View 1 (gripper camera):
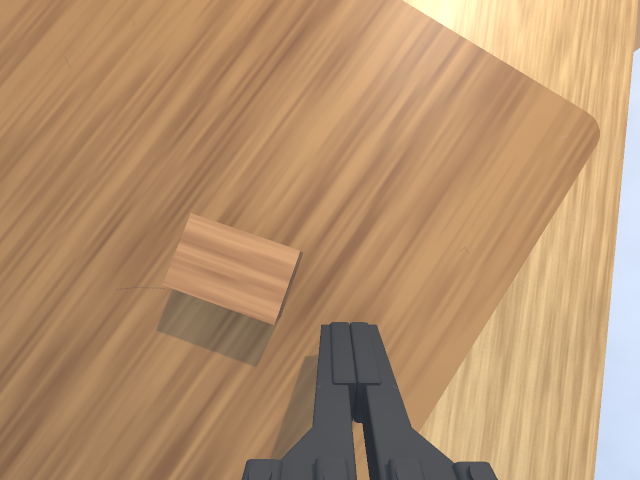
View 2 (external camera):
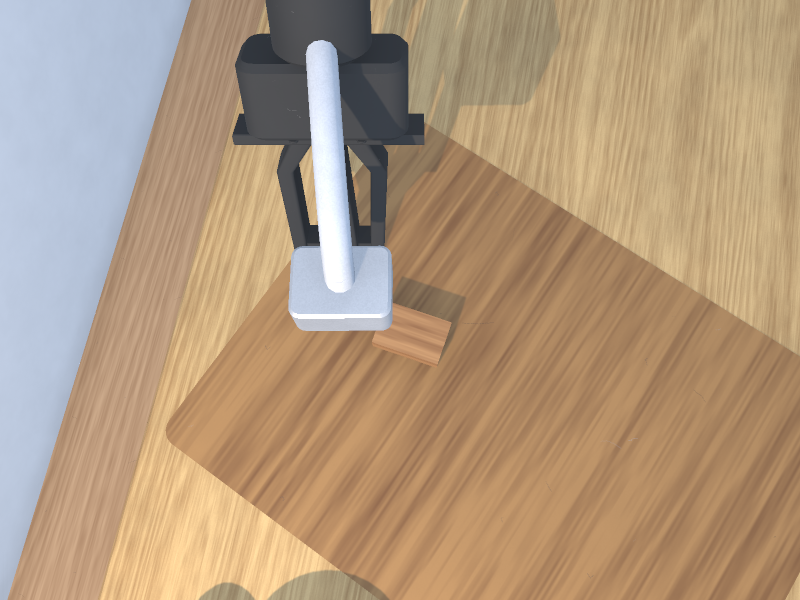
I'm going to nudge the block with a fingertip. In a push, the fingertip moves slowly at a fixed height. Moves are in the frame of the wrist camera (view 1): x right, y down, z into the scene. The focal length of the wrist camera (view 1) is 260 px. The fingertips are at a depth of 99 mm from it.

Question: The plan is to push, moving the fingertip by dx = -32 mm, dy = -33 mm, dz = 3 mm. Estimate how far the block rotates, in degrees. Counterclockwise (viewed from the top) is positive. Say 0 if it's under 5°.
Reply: 17

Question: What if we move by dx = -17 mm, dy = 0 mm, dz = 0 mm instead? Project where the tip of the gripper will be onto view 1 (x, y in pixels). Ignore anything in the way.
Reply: (304, 341)

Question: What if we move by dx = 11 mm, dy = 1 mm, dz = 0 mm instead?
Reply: (376, 342)
